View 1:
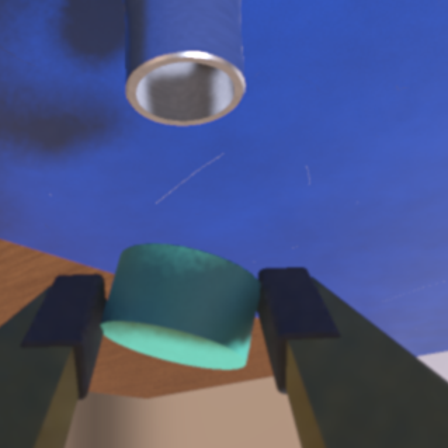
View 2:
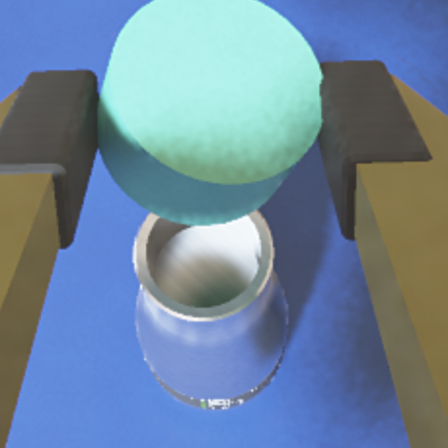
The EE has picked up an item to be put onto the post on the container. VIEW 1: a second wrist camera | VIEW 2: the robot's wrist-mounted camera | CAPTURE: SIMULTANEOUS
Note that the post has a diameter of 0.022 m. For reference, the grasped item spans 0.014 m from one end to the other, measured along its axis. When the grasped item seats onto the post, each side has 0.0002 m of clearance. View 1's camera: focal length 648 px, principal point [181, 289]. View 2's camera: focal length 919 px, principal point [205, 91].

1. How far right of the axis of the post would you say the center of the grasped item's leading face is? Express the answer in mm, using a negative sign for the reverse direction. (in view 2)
0.8
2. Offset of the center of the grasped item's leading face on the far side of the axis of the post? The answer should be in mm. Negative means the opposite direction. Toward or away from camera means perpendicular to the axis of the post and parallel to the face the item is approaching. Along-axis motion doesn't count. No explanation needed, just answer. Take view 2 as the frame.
4.7
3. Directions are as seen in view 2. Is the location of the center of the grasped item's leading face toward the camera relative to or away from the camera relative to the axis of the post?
away
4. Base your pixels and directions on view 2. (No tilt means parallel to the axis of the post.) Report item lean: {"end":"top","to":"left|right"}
{"end":"top","to":"right"}
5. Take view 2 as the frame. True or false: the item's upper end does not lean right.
false
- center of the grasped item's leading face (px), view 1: [190, 273]
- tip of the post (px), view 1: [185, 93]
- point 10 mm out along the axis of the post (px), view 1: [187, 141]
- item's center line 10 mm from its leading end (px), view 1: [177, 327]
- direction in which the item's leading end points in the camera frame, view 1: [0.23, -0.93, 0.29]
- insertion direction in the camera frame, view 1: [-0.03, -0.95, 0.31]
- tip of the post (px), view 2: [203, 250]
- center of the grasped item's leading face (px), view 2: [194, 131]
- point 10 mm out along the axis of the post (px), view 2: [200, 229]
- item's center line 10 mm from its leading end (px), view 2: [213, 95]
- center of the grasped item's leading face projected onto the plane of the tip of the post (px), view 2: [204, 221]
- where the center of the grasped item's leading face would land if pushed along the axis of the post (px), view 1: [184, 108]
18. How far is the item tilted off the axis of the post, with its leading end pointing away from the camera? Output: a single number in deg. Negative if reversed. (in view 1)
0
